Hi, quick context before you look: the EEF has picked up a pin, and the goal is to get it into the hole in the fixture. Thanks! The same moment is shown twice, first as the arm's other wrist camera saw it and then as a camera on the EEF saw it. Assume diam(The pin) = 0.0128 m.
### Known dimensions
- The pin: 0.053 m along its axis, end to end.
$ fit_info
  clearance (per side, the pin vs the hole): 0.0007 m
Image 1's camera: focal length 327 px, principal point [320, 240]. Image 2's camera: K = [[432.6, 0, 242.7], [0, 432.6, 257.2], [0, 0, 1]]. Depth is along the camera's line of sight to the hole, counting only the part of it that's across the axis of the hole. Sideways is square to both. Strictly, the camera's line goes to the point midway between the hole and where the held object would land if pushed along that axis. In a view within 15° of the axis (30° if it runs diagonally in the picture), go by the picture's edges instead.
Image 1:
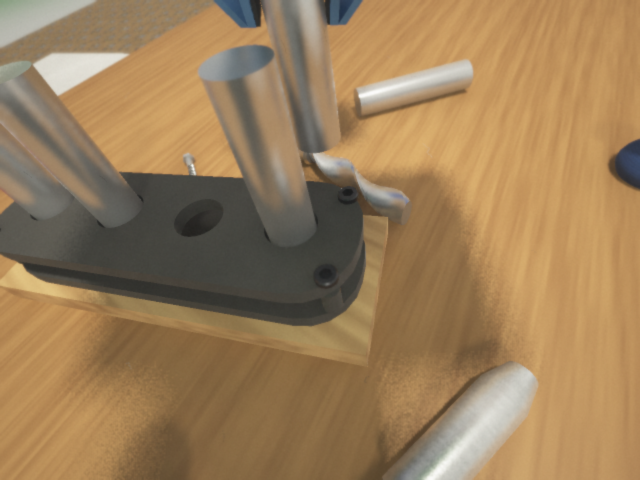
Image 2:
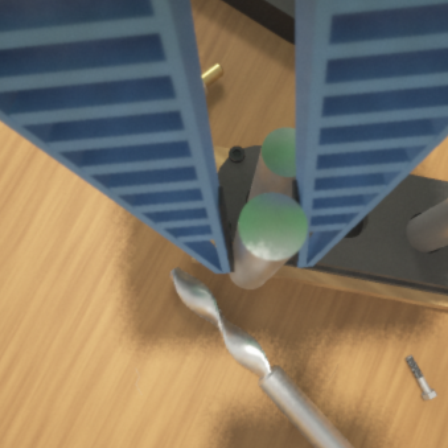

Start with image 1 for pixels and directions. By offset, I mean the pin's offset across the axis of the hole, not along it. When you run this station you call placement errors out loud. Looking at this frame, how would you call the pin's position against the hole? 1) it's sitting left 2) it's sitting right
2
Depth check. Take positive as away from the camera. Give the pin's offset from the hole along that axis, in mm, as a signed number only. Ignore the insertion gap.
+3
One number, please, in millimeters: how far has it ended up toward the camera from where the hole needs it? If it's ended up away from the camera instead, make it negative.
-3 mm
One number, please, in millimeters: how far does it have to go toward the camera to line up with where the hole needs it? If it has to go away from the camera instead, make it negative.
+3 mm
